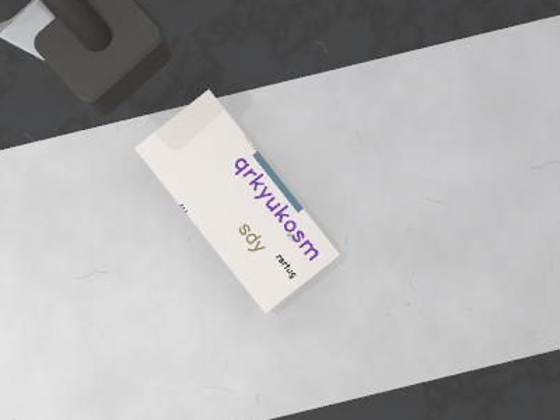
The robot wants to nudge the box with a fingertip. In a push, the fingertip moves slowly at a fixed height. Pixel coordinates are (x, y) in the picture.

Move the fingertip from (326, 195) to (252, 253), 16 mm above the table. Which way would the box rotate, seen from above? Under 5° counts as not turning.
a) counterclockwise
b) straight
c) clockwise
c
